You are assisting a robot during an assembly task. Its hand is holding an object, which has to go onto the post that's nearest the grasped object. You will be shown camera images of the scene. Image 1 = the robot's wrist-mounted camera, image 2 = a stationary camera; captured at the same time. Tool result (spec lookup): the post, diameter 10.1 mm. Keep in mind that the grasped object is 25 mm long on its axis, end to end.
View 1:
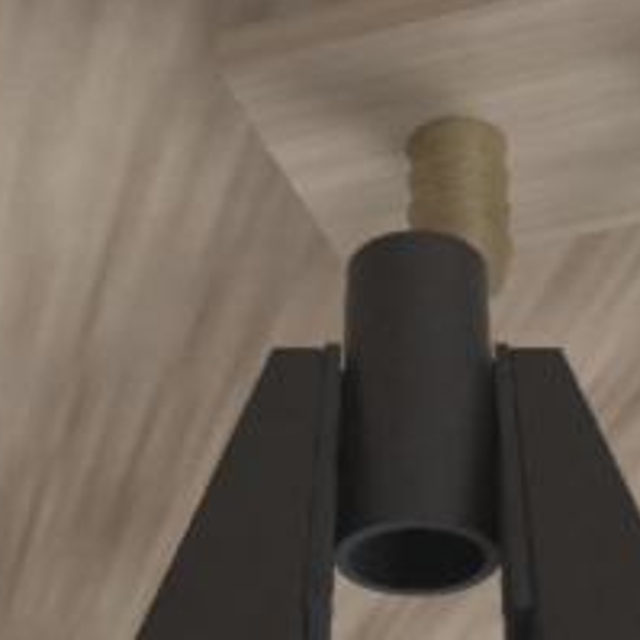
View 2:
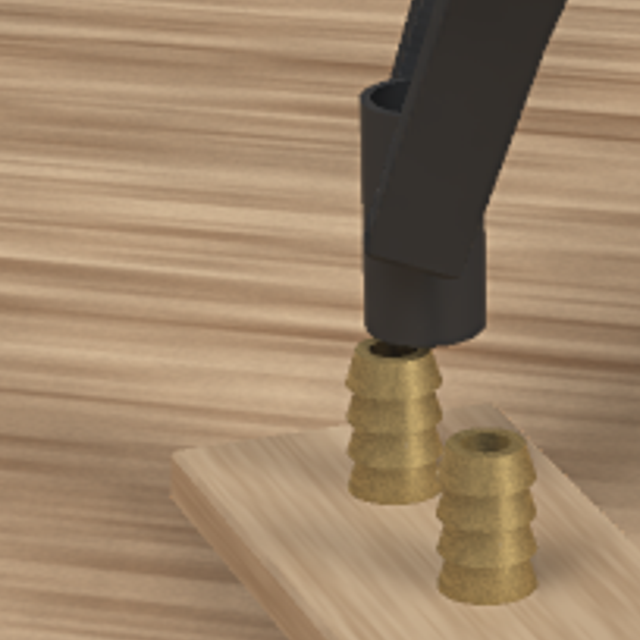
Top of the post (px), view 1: [461, 283]
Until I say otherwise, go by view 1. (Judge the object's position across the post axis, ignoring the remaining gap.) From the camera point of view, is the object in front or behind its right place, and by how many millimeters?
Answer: In front, 3.5 mm
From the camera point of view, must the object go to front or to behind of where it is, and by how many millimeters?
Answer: To behind, 3.5 mm
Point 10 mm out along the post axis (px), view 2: [391, 258]
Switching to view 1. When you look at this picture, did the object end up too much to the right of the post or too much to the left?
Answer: left
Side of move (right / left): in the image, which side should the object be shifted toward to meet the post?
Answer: Right
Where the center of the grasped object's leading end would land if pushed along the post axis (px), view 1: [416, 262]
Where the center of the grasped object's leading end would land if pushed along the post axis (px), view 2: [425, 333]
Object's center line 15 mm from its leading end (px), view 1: [417, 429]
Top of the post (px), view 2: [393, 348]
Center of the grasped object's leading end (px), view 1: [416, 269]
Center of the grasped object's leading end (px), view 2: [425, 326]
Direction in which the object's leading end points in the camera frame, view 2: [0.03, 0.92, 0.40]
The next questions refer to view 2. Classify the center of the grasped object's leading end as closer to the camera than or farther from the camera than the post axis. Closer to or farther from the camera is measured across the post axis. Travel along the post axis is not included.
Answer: Farther
